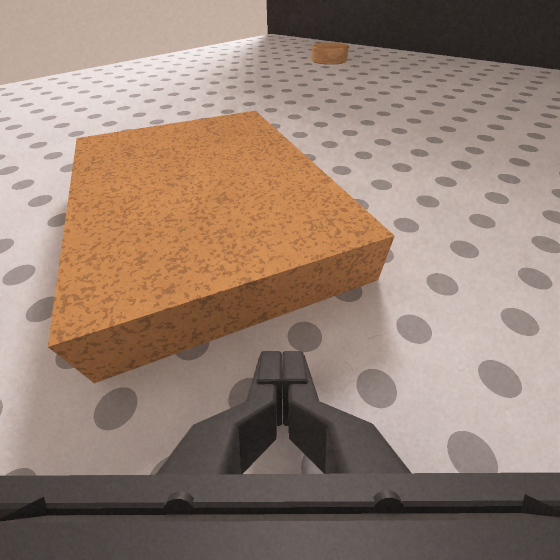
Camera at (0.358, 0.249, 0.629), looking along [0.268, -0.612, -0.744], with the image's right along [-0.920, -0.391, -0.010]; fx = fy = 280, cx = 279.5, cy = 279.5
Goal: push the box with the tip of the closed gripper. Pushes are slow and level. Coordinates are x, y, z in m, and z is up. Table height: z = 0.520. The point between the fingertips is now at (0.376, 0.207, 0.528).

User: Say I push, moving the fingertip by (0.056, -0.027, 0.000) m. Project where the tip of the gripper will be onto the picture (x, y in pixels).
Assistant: (198, 278)

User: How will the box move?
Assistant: It slides, and turns clockwise by about 10° (seen from above).

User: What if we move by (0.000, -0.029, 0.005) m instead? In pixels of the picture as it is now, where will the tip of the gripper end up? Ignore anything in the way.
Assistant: (308, 306)
